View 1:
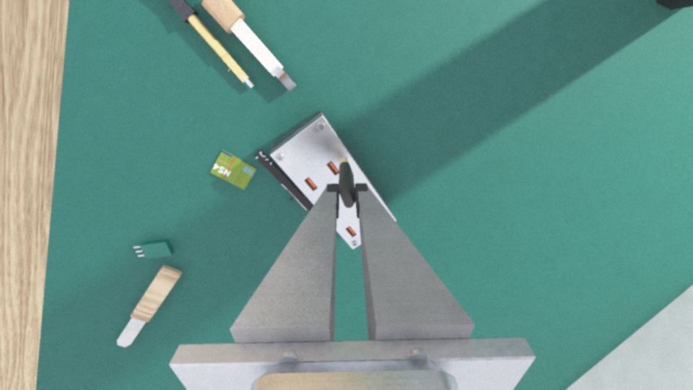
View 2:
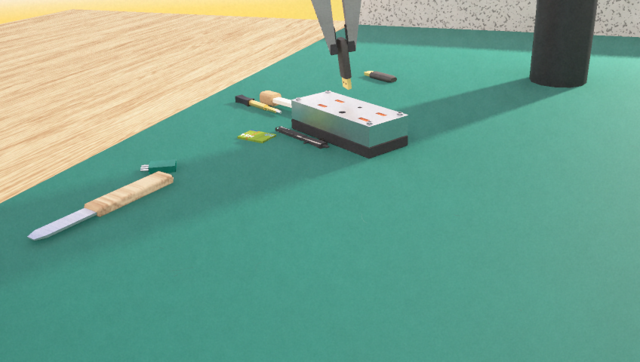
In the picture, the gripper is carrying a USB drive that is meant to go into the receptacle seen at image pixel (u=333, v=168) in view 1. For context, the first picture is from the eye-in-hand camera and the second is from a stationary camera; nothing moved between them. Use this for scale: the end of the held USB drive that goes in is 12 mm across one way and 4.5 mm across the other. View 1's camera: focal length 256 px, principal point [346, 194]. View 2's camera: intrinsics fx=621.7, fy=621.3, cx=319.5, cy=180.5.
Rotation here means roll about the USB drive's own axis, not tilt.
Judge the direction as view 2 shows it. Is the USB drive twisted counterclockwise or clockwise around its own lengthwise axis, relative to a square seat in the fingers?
Counterclockwise
